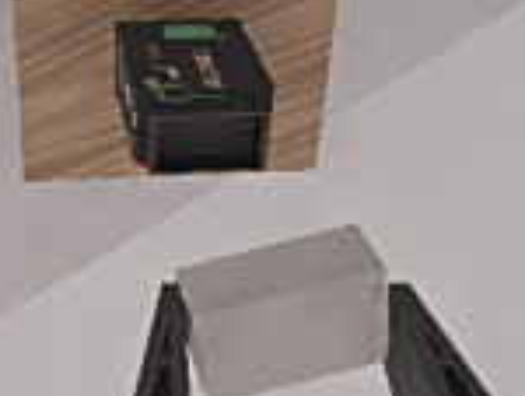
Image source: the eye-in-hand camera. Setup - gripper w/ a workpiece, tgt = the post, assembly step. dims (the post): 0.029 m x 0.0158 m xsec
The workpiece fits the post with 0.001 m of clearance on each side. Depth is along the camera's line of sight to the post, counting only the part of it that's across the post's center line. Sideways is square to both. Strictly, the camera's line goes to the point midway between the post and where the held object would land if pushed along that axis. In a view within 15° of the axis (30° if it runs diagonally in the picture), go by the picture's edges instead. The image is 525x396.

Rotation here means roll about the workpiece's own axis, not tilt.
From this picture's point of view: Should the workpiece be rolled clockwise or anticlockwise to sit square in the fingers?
clockwise
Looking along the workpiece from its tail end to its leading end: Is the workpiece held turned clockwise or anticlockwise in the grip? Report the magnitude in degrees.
11° anticlockwise
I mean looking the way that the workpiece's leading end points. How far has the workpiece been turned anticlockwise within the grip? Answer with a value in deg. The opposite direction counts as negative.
11
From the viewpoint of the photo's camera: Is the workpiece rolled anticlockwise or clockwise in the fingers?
anticlockwise
